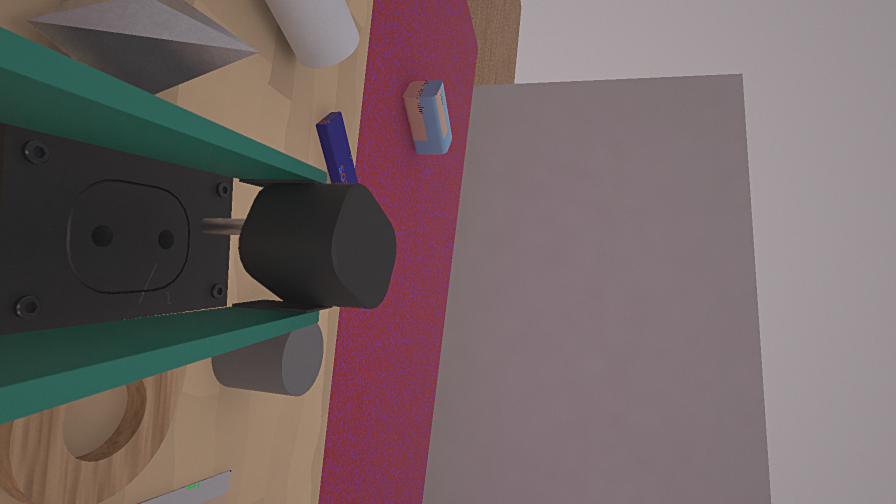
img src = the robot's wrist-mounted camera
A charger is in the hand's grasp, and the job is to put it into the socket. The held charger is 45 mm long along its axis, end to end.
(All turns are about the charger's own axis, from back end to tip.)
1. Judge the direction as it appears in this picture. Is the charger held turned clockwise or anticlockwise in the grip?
clockwise

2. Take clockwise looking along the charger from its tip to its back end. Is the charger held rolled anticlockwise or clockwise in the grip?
anticlockwise

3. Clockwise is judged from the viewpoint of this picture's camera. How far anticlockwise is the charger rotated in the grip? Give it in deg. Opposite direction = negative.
-28

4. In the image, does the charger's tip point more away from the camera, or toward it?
away

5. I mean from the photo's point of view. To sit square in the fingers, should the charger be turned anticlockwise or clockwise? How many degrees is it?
anticlockwise, 28°
